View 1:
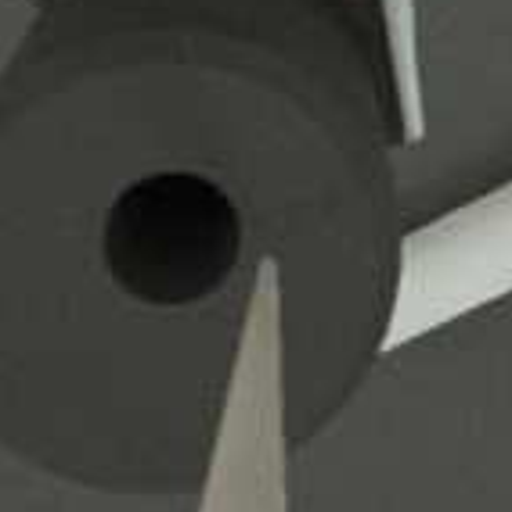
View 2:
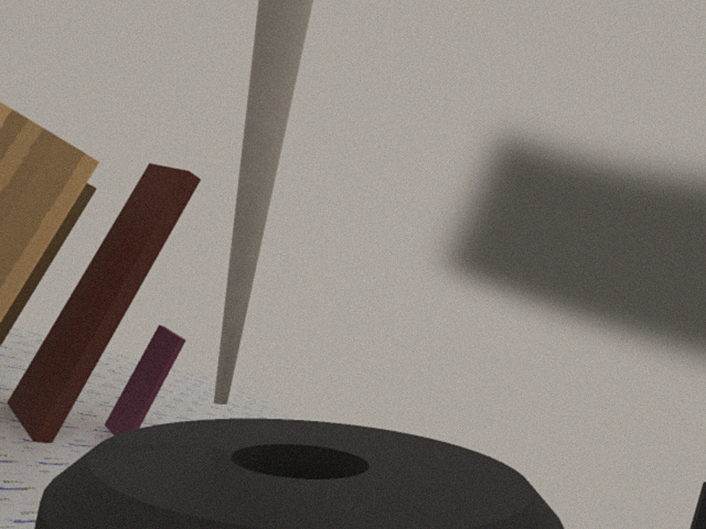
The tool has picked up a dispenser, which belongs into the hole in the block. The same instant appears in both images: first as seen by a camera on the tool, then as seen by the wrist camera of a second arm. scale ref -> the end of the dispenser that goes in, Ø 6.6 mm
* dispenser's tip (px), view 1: (268, 264)
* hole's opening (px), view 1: (172, 238)
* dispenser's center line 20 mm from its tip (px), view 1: (257, 373)
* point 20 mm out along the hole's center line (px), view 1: (151, 345)
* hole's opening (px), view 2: (301, 459)
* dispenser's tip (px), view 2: (220, 403)
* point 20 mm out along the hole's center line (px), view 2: (324, 249)
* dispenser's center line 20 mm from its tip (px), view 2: (252, 208)
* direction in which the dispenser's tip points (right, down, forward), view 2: [-0.12, 0.98, -0.15]
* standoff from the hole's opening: 4 mm
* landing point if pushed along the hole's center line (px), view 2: (214, 445)
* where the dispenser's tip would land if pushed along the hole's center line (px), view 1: (269, 246)

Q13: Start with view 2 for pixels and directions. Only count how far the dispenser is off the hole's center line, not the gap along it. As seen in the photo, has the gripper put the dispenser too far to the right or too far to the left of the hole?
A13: It has put it too far to the left.

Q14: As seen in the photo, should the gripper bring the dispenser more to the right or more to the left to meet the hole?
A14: It should bring it more to the right.

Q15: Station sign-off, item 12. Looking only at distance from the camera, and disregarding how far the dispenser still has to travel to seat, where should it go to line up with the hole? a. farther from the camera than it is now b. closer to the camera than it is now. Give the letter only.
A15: b

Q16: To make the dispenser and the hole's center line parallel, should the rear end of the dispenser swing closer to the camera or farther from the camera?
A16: farther

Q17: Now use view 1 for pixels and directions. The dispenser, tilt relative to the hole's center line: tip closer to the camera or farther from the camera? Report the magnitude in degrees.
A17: 1 degree farther

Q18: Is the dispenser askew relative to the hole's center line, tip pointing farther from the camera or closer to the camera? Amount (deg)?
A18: 1 degree farther
